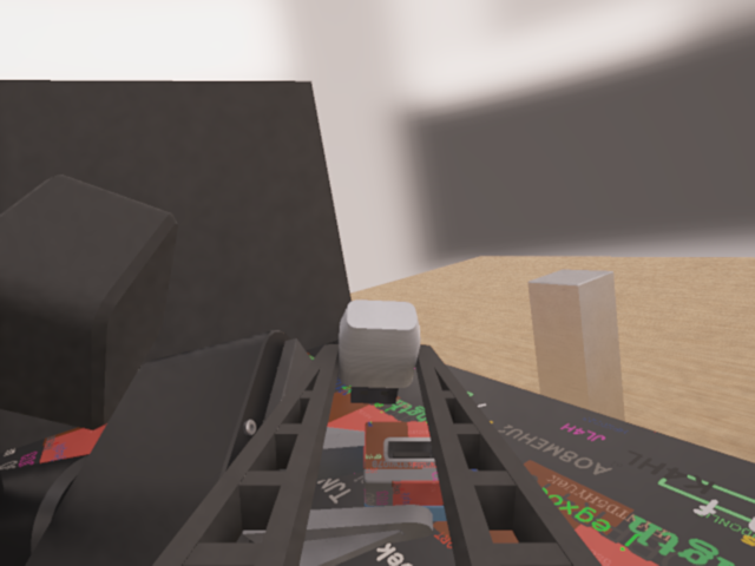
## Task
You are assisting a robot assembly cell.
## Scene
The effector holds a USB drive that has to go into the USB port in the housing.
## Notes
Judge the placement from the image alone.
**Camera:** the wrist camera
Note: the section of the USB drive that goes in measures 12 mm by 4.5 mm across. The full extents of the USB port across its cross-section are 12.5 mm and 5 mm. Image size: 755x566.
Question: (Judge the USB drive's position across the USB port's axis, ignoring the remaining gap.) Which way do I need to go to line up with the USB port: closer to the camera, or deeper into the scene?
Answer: Closer to the camera.
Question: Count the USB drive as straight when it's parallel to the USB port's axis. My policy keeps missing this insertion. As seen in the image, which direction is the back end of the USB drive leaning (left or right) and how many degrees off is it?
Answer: Right, 4 degrees
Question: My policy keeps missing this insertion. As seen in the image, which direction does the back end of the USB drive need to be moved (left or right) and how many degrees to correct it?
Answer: Left, 4 degrees
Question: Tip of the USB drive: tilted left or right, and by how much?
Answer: Left by 4°
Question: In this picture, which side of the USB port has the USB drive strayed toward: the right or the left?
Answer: It has strayed toward the left.
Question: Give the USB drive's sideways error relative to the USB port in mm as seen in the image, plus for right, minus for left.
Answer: -10.6 mm
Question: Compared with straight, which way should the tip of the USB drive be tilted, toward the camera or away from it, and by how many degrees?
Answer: Toward the camera, 6°
